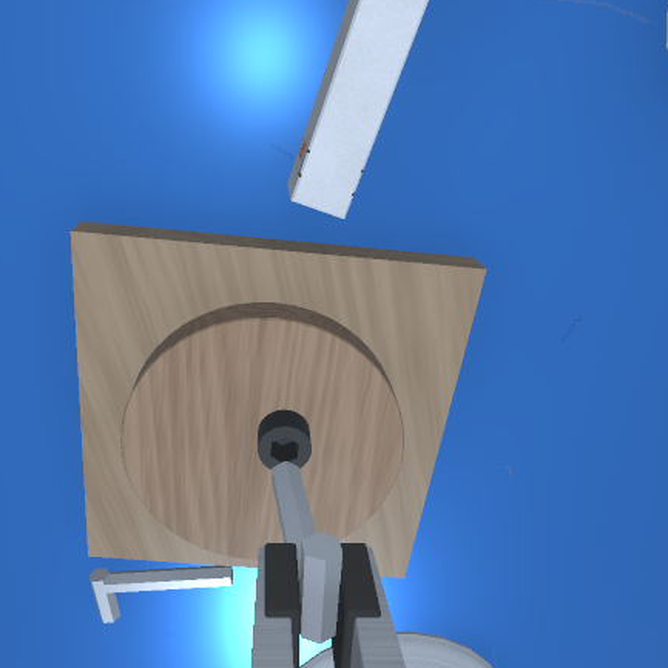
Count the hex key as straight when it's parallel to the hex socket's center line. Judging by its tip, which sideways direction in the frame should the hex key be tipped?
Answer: Right
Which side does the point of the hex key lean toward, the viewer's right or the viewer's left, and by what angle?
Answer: The viewer's left, 6°
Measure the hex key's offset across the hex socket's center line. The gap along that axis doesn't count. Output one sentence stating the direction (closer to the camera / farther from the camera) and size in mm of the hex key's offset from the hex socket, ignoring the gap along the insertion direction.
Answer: The hex key is 0.9 mm farther from the camera.
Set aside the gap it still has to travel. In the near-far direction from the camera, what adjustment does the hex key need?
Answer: Move it nearer the camera.
